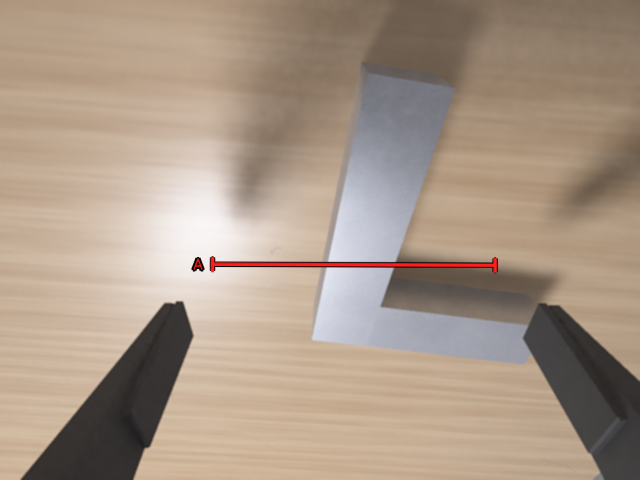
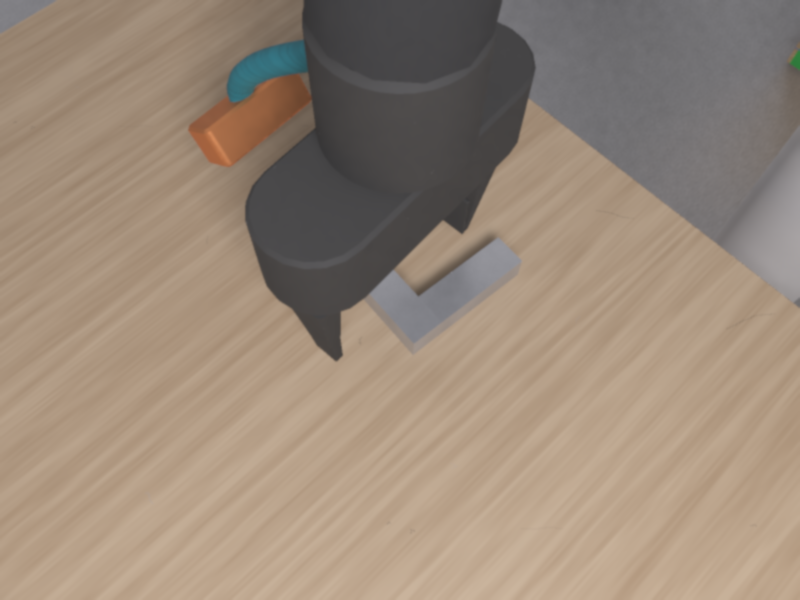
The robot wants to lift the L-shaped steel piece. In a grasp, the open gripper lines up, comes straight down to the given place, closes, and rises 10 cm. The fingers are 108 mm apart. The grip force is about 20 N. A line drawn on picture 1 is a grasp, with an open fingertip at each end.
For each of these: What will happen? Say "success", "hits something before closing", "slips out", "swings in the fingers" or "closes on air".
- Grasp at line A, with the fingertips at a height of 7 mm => success
